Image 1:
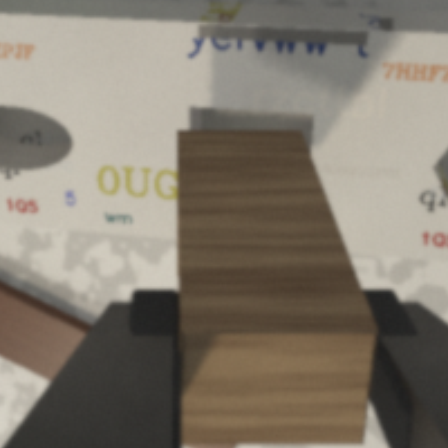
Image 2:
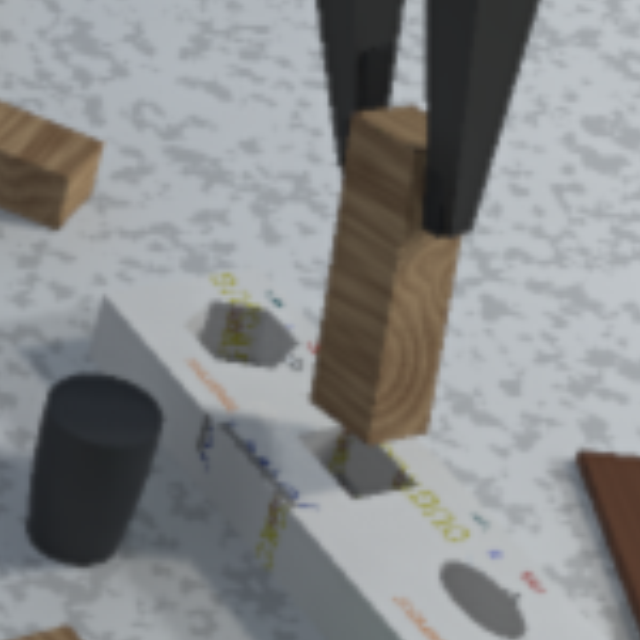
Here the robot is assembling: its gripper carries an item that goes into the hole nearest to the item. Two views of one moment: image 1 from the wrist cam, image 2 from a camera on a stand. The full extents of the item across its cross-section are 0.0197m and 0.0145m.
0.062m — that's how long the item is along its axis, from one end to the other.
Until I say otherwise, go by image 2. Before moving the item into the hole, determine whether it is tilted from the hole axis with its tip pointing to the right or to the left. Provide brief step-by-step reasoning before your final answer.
Tip at (367, 418)
50 mm back along its center line: (405, 184)
If it were straight, that would be at (436, 208)
The difference has a component of 37.5 px to the left
At about 5.4 px/mm, that's 37.5 / 5.4 = 6.9 mm
Its back end leans asin(6.9 / 50) = 8° that way, so its tip points to the right
=> Right
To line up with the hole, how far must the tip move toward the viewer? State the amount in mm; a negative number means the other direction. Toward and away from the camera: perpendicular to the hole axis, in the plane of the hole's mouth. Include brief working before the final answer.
Image 2: tip at (367, 418), hole at (356, 460)
Image 1: tip at (237, 172), hole at (249, 154)
Let g be the gap along the axis, d the offset away from image 2's camera, and s the offset to the right in image 2
s ≈ -0.4 mm
In image 2 it looks 8.5 mm out along the axis: 0.82 g + 0.58 d = 8.5
In image 1 it looks -0.9 mm across the axis (right is positive): 0.87 d - 0.49 s = -0.9
Solving: g = 11.3 mm, d = -1.3 mm
=> -1.3
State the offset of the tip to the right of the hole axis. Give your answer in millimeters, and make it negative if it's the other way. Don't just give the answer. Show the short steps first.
Tip at (367, 418), hole at (356, 460)
Gap along the axis ≈ 11.3 mm
Pushed straight in, it lands at (353, 463)
Its miss has a component of 1.8 px to the left
Scale that way ≈ 5.08 px/mm
Offset = 1.8 / 5.08 = 0.4 mm
=> -0.4
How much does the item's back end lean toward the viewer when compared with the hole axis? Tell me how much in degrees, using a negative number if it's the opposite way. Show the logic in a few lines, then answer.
Tip at (367, 418)
50 mm back along its center line: (405, 184)
If it were straight, that would be at (436, 208)
The difference has a component of 18.1 px away from the viewer
At about 2.7 px/mm, that's 18.1 / 2.7 = 6.7 mm
Its back end leans asin(6.7 / 50) = 8° that way, so its tip points toward the viewer
=> -8
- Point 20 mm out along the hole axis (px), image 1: (233, 199)
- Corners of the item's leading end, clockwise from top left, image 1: (176, 129), (301, 129), (295, 212), (176, 212)
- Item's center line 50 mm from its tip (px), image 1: (265, 332)
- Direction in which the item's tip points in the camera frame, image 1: [0.00, -0.46, 0.89]
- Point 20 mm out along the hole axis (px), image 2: (382, 380)
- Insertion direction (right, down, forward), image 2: [-0.15, 0.78, 0.60]
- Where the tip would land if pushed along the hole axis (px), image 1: (245, 148)
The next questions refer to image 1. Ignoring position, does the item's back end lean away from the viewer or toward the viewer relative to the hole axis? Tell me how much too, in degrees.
Toward, 3 degrees
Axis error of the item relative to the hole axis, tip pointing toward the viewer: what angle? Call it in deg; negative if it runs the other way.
-3
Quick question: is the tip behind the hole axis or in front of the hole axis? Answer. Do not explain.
In front
